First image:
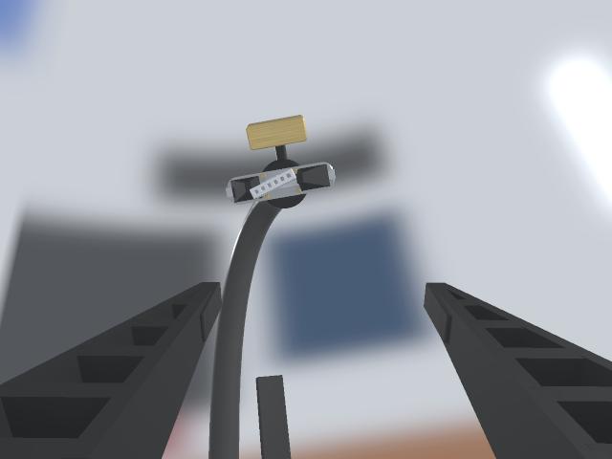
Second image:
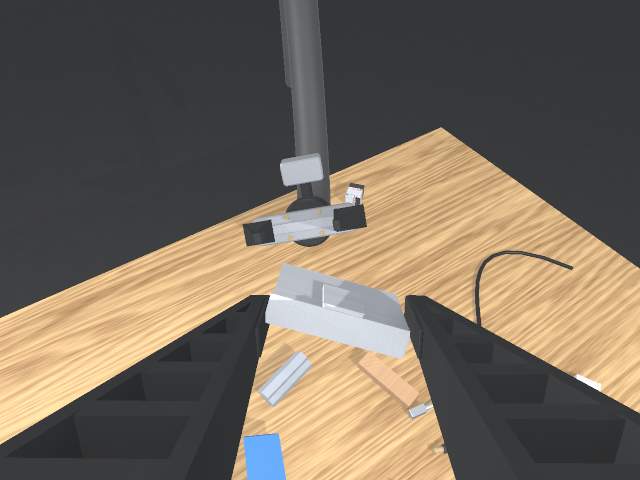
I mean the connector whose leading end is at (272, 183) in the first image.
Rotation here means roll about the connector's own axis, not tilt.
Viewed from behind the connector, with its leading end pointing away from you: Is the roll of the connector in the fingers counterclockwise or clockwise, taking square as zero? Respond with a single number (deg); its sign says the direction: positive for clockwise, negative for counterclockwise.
17
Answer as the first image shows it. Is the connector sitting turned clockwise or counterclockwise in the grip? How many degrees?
17° counterclockwise
